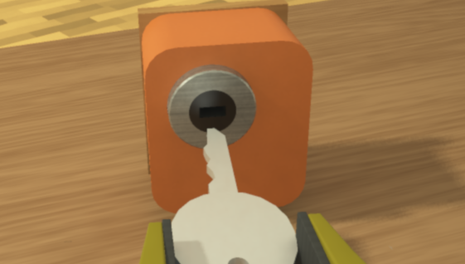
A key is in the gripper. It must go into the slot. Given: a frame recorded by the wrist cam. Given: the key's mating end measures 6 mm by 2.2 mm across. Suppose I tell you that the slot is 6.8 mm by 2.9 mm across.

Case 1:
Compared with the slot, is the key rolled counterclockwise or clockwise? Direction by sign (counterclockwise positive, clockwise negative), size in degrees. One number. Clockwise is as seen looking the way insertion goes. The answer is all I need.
-1
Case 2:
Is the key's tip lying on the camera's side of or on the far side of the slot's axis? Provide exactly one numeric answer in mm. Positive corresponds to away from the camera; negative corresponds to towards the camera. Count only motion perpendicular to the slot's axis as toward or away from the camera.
+2.2
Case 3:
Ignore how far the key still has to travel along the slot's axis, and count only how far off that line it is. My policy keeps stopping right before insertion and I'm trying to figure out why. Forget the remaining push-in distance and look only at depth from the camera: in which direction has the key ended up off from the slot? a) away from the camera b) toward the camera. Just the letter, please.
a
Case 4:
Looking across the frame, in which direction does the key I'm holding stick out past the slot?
To the left.
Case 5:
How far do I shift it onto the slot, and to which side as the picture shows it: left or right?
1.9 mm to the right
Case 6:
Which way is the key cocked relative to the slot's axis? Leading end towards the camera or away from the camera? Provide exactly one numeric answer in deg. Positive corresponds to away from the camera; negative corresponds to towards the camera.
-8
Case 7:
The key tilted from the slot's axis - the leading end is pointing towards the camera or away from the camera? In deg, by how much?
Towards, 8°
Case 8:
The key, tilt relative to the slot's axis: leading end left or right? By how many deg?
Right, 3°
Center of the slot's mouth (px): (212, 111)
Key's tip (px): (210, 132)
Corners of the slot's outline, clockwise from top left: (199, 107), (225, 105), (225, 116), (199, 117)
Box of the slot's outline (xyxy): [199, 105, 225, 117]
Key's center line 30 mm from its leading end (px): (228, 223)
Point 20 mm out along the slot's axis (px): (225, 152)
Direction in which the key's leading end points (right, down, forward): [-0.02, -0.55, 0.84]
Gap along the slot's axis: 5.8 mm
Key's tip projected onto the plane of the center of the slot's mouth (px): (207, 121)
